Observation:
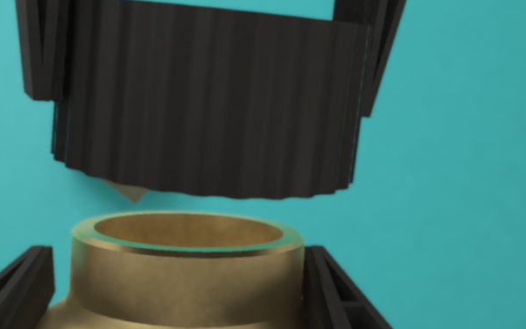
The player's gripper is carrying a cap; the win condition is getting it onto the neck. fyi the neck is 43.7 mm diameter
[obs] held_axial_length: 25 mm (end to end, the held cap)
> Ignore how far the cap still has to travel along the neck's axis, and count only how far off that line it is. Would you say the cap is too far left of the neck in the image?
No
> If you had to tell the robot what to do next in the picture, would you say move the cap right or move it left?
I'd say move it left.
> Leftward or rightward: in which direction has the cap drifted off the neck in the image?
Rightward
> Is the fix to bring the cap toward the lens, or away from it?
Away from the lens, 15 mm.
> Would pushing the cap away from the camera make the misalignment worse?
No
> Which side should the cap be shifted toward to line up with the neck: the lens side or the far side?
the far side
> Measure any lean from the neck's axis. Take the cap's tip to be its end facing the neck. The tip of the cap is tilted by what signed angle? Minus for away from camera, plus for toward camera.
-6°
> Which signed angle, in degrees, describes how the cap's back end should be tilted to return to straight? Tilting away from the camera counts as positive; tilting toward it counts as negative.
+6°
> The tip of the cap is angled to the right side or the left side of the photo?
It is angled to the left side.
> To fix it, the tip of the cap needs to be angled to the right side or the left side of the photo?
It needs to be angled to the right side.
